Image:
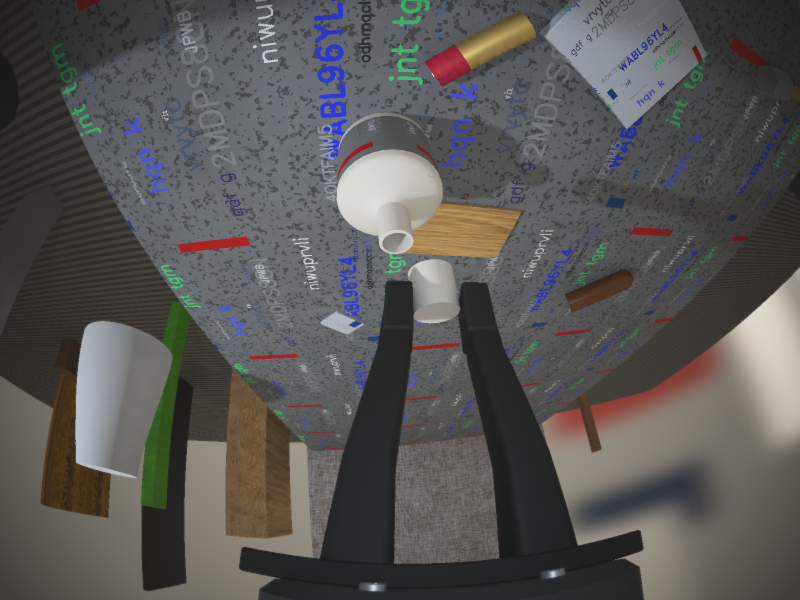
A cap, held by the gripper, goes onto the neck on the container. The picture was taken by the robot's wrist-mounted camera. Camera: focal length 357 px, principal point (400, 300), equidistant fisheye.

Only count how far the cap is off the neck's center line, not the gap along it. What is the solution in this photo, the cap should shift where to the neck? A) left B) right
A
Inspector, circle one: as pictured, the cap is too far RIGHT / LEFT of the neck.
Right
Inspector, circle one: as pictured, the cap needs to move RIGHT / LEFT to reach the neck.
Left
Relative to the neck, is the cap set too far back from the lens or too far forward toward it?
Too far back from the lens, 3.4 mm.
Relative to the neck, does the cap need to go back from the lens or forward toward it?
Forward toward the lens, 3.4 mm.
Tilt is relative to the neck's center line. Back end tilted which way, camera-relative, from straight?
Away from the camera.
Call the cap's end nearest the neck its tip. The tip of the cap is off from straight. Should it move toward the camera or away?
away
